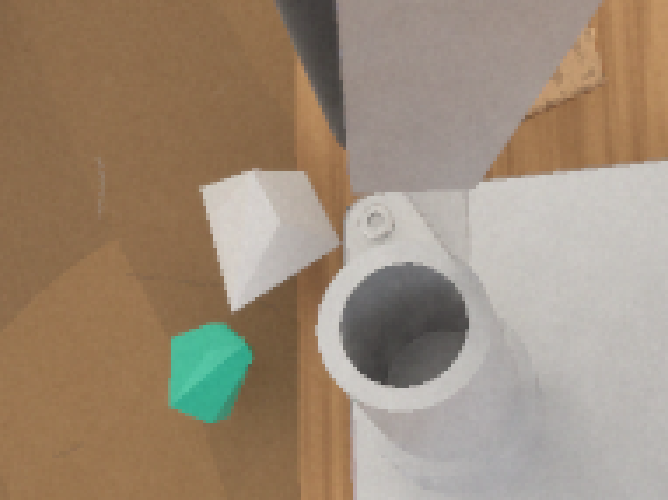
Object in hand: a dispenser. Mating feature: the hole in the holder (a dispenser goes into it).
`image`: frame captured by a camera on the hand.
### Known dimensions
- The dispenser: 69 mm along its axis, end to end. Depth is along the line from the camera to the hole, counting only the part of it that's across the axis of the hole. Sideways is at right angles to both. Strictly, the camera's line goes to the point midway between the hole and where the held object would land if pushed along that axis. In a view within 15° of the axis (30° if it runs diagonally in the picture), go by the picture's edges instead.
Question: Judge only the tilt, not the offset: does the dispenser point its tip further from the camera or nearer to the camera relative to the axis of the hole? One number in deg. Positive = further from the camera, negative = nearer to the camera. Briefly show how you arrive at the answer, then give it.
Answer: If it were straight, the dispenser would be seen about 19° from end-on
It's seen about 31° from end-on
Its tail end leans 31 - 19 = 12° further from the camera, so its tip points nearer to the camera
=> -12

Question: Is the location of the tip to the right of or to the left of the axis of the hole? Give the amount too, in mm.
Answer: 9.3 mm right

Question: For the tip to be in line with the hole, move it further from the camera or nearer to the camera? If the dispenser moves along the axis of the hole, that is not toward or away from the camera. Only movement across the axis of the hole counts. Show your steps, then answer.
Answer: Tip at (461, 257), hole at (403, 324)
Gap along the axis ≈ 2.1 mm
Pushed straight in, it lands at (463, 262)
Its miss has a component of 26.9 px further from the camera
Scale that way ≈ 8.4 px/mm
Offset = 26.9 / 8.4 = 3.2 mm
=> Nearer

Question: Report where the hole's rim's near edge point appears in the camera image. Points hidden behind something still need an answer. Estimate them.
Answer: (432, 380)

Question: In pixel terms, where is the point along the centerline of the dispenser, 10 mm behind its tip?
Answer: (445, 211)

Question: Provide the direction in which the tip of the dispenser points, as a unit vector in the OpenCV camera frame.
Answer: [0.30, 0.45, 0.84]

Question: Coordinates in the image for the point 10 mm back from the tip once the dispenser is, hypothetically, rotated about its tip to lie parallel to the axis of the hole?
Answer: (448, 228)
